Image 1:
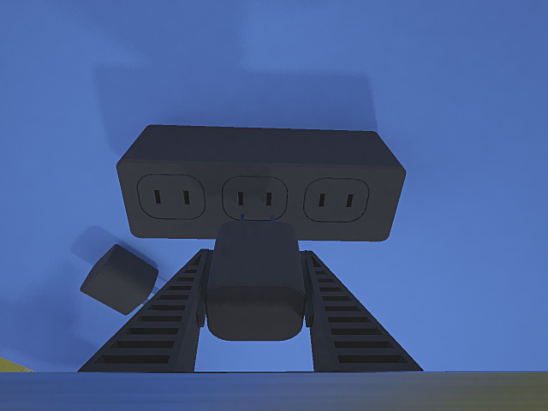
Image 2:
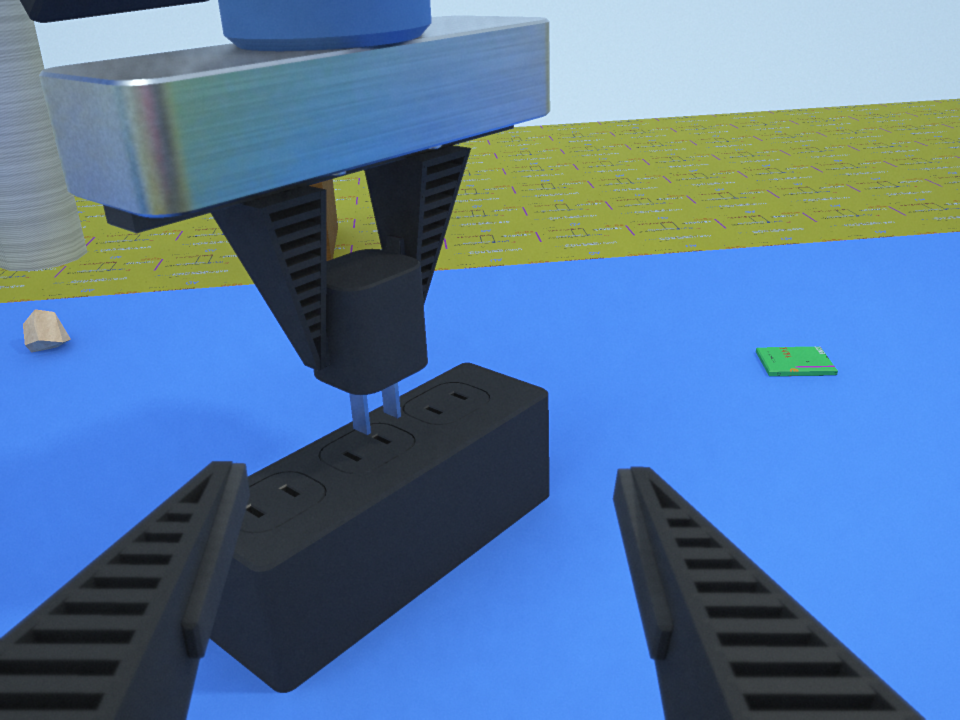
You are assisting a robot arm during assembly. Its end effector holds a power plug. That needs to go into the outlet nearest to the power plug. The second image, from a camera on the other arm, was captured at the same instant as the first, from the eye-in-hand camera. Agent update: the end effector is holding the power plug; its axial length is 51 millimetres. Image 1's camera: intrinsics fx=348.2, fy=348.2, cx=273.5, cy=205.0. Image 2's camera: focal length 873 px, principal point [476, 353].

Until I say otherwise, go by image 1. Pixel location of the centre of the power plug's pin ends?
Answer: [257, 220]
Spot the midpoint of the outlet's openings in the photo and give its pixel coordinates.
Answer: [254, 199]
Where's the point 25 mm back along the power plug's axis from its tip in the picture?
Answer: [256, 258]
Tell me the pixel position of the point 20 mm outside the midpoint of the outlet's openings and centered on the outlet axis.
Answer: [253, 225]
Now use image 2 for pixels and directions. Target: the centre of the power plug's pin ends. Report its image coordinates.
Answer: [377, 423]
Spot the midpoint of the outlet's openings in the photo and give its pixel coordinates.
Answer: [367, 447]
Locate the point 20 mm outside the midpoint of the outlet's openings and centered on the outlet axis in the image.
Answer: [361, 391]
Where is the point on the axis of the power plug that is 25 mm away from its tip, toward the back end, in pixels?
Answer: [369, 350]
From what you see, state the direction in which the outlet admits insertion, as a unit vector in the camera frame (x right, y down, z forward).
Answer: [0.04, 0.90, 0.43]
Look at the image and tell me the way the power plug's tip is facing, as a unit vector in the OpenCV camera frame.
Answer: [0.04, 0.90, 0.43]
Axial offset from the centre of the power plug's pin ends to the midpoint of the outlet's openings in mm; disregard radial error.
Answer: 10 mm
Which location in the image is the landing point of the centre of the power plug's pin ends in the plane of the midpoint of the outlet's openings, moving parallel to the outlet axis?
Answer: [380, 449]
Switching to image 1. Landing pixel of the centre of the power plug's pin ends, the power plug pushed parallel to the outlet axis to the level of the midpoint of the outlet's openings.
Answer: [257, 208]
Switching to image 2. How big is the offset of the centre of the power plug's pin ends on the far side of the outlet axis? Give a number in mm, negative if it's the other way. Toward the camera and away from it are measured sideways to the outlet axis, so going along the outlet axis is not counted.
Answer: -3
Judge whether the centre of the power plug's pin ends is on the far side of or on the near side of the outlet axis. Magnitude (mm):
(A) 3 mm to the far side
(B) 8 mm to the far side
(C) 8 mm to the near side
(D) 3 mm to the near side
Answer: D
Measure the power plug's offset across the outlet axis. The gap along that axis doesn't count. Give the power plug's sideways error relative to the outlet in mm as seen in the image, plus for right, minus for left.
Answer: +4 mm
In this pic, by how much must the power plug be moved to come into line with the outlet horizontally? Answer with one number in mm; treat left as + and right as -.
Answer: +4 mm
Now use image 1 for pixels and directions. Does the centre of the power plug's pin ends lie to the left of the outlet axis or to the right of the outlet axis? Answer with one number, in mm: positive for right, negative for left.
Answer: 1
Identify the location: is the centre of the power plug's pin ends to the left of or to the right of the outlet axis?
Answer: Right
